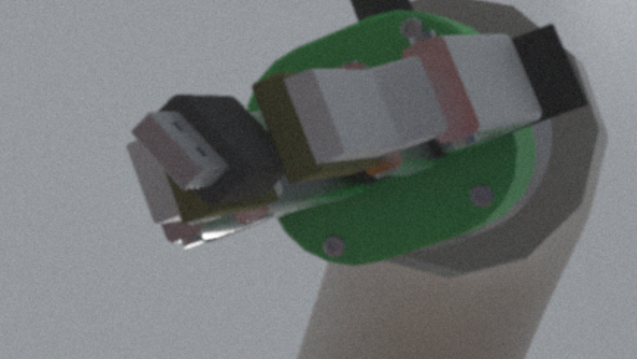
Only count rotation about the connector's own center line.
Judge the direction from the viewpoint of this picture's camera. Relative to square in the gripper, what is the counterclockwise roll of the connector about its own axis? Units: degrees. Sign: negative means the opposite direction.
+23
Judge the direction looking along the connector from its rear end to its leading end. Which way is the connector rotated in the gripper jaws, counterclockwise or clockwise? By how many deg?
clockwise, 23°
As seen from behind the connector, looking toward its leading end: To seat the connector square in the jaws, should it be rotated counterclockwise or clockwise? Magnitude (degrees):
counterclockwise, 23°
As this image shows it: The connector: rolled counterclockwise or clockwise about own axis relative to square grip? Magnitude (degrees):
counterclockwise, 23°
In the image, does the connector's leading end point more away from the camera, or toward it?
toward
